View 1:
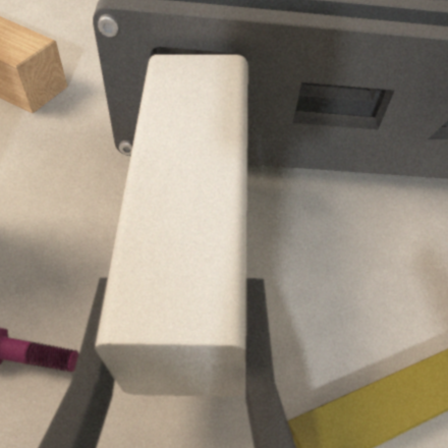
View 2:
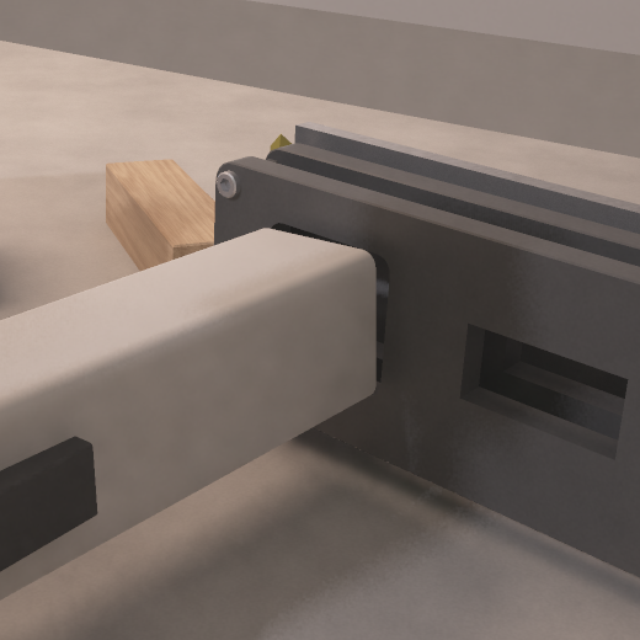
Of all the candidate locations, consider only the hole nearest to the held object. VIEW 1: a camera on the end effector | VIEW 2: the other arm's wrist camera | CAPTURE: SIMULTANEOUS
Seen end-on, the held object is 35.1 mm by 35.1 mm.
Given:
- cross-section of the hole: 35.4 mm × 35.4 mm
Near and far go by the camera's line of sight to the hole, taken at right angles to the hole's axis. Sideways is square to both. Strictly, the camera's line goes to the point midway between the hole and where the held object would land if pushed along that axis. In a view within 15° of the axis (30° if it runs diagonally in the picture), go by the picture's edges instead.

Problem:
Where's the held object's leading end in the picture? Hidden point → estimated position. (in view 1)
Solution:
(201, 100)
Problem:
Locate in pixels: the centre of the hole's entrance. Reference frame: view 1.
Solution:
(199, 95)
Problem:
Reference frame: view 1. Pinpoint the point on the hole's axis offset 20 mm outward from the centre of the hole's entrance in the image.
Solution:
(196, 129)
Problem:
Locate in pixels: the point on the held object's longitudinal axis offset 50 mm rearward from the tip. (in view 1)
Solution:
(192, 198)
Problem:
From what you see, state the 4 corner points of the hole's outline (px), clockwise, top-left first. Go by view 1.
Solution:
(149, 45), (249, 54), (240, 137), (156, 130)
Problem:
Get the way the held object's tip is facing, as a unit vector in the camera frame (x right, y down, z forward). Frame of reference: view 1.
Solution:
[0.02, -0.87, 0.49]
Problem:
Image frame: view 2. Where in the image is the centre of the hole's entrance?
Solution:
(323, 308)
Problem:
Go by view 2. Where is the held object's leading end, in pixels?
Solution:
(314, 310)
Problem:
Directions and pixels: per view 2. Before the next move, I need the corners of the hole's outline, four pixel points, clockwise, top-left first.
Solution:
(270, 219), (391, 258), (379, 401), (264, 352)
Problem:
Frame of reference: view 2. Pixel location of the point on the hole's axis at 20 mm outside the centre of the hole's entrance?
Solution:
(268, 333)
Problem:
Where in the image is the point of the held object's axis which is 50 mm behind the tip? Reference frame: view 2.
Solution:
(158, 380)
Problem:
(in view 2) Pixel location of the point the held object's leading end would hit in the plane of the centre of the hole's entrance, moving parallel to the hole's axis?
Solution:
(327, 304)
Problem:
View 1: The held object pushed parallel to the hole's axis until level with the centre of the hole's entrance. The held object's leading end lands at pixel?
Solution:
(201, 92)
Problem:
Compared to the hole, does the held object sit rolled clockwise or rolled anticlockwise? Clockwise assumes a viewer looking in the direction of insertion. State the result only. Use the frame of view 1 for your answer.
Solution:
Anticlockwise
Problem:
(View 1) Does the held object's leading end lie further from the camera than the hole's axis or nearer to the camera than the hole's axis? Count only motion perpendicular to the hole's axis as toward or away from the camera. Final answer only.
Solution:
Nearer
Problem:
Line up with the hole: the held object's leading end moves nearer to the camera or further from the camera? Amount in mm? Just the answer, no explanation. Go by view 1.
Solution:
Further, 1.3 mm
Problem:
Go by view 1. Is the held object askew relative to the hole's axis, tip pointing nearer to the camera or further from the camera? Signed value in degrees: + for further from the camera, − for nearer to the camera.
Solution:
0
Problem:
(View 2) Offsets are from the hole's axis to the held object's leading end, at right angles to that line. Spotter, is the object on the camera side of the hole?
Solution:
Yes
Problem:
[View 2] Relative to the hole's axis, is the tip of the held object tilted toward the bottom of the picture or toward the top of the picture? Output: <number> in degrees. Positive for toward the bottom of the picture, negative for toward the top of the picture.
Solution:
0
